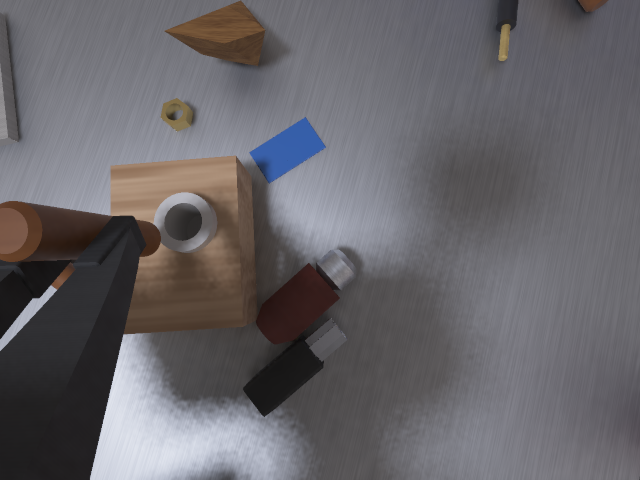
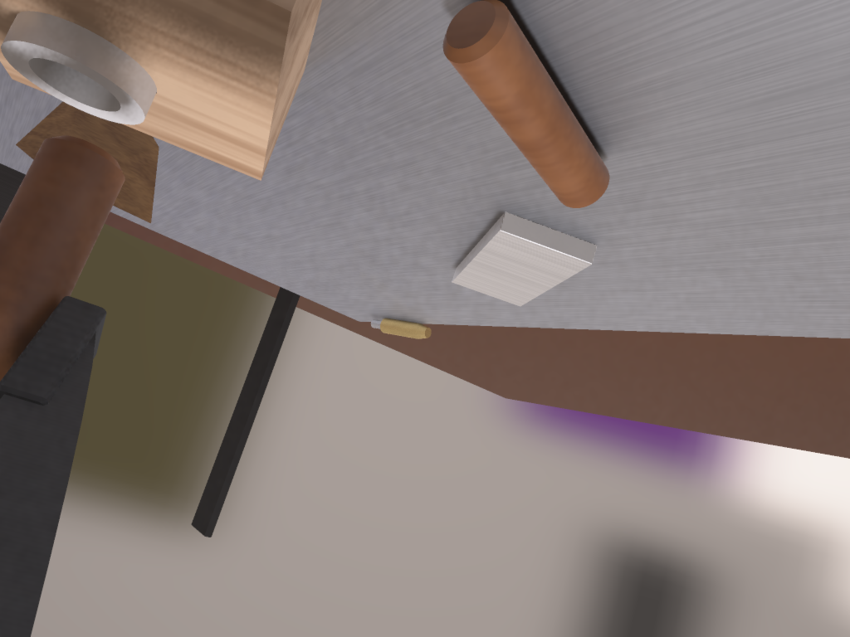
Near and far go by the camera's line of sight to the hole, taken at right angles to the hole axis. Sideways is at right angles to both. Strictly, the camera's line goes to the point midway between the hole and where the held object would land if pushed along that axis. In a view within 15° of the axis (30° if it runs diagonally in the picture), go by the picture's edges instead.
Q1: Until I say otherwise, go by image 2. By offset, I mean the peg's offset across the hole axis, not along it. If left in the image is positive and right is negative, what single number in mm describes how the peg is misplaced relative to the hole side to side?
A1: -6 mm
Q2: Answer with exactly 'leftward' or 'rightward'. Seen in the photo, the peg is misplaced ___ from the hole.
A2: rightward
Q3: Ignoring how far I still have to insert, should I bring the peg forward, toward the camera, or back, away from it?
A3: I should bring it back.
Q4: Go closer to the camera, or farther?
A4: Farther.
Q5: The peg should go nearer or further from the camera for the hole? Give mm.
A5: Further, 10 mm.
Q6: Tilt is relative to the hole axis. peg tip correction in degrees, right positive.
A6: -2
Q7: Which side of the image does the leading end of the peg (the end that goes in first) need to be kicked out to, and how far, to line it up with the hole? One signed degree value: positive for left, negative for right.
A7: 2°
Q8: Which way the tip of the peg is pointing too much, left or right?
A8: It points too much to the right.
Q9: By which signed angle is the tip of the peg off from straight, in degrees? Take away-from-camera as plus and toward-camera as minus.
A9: +5°
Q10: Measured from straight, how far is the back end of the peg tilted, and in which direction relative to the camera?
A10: 5°, toward the camera
